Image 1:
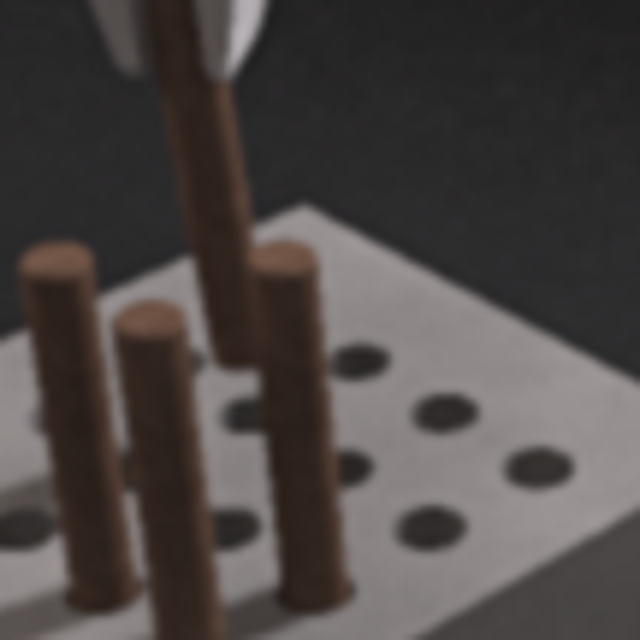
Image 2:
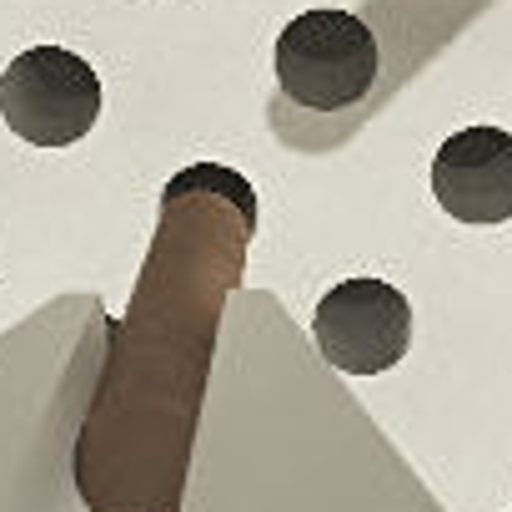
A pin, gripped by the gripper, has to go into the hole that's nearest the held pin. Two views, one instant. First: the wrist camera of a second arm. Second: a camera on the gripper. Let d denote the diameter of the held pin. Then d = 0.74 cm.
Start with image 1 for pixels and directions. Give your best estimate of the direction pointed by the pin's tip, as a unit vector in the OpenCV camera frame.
[0.10, 0.82, 0.57]
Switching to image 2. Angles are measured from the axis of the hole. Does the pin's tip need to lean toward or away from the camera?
It needs to lean toward the camera.
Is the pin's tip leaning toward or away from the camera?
It's leaning away from the camera.
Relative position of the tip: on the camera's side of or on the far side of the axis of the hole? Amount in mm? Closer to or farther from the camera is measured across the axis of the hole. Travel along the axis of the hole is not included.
0.8 mm to the camera's side
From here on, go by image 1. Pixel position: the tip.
(242, 356)
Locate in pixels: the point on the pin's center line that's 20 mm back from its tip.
(218, 220)
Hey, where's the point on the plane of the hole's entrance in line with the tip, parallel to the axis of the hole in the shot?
(249, 418)
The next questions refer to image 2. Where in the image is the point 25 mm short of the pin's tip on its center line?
(184, 307)
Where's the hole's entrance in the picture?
(207, 212)
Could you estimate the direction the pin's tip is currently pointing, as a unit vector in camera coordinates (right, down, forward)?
[0.01, -0.07, 1.00]
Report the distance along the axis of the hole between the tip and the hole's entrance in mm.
8.9 mm
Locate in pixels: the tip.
(201, 235)
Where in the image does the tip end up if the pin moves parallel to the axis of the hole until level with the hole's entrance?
(208, 203)
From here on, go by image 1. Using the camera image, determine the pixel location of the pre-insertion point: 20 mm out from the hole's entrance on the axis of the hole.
(235, 272)
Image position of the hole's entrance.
(251, 415)
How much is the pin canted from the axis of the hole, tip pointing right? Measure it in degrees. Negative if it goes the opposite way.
+2.9
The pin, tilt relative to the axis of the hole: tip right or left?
Right
